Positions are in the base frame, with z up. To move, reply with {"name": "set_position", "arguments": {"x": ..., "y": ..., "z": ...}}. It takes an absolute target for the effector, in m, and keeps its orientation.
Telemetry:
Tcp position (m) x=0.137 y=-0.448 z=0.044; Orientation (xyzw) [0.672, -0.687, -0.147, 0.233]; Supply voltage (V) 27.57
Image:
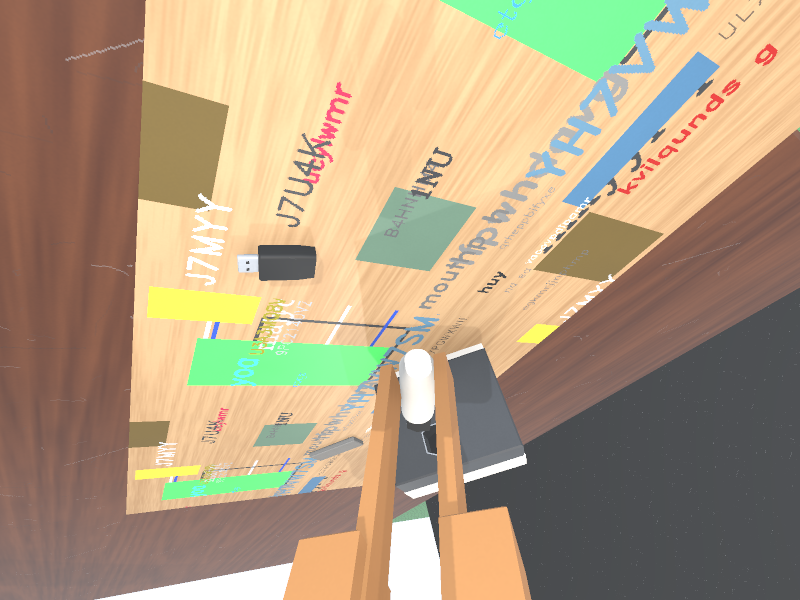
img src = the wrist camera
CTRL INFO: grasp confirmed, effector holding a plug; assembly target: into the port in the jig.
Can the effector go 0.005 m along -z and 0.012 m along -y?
{"name": "set_position", "arguments": {"x": 0.137, "y": -0.460, "z": 0.039}}
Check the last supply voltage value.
27.57 V
